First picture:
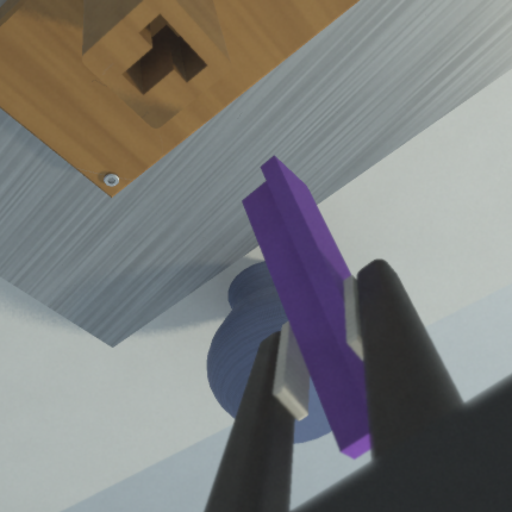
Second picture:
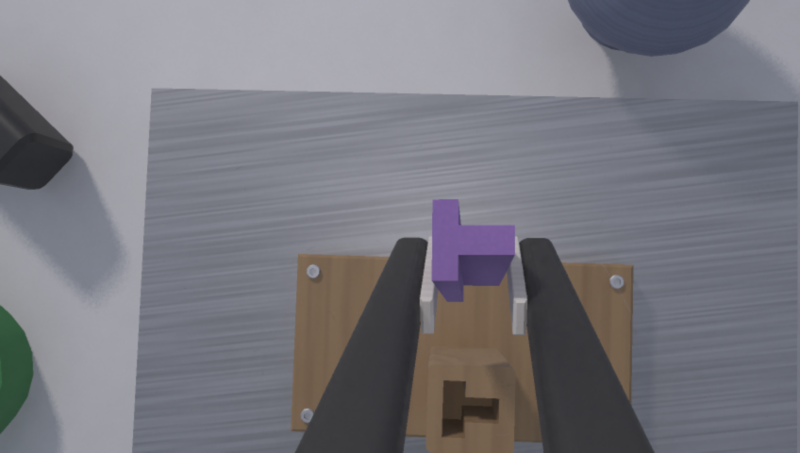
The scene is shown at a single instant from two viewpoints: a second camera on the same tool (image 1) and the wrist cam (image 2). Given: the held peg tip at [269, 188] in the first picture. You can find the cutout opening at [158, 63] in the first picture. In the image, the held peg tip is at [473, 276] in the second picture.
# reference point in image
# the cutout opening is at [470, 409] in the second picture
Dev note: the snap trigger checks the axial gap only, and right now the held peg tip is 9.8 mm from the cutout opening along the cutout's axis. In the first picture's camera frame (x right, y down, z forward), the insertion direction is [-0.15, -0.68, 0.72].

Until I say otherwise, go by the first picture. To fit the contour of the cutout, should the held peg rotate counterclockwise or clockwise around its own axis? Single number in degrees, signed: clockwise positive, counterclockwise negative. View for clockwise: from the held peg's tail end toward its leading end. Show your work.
Across its leading end, its midline runs from [247, 206] to [291, 170]
Matched to the cutout, that would run from [247, 205] to [291, 171]
So it's rolled about 1° counterclockwise
=> 1
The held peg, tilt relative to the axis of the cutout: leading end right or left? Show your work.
Leading end at [269, 188]
50 mm back along its center line: [345, 361]
If it were straight, that would be at [318, 357]
The difference has a component of 27.0 px right
At about 5.78 px/mm, that's 27.0 / 5.78 = 4.7 mm
Its tail end leans asin(4.7 / 50) = 5° that way, so its leading end points left
=> Left
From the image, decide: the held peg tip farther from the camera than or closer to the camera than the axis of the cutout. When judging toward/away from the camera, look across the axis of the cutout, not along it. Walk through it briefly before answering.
Leading end at [269, 188], cutout at [158, 63]
Gap along the axis ≈ 9.8 mm
Pushed straight in, it lands at [262, 163]
Its miss has a component of 120.5 px farther from the camera
Scale that way ≈ 4.09 px/mm
Offset = 120.5 / 4.09 = 29.5 mm
=> Farther
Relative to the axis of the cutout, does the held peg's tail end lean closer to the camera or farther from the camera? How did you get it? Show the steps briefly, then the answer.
Leading end at [269, 188]
50 mm back along its center line: [345, 361]
If it were straight, that would be at [318, 357]
The difference has a component of 11.2 px farther from the camera
At about 3.68 px/mm, that's 11.2 / 3.68 = 3.0 mm
Its tail end leans asin(3.0 / 50) = 3° that way, so its leading end points closer to the camera
=> Farther
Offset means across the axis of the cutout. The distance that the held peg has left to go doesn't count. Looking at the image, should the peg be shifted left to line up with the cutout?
Yes
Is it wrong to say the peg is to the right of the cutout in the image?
No
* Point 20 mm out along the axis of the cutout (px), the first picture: [164, 112]
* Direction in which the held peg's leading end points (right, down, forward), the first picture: [-0.25, -0.69, 0.67]
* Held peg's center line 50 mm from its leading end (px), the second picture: [473, 251]
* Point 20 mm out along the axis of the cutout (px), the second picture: [474, 427]
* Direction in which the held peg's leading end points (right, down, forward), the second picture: [0.10, 0.16, 0.98]
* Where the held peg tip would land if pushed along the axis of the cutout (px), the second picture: [471, 275]
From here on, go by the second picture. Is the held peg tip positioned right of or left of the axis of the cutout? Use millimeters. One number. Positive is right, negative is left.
0.3
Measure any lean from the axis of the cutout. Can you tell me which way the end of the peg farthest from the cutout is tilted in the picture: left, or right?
Left
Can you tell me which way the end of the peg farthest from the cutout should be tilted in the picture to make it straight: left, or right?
Right
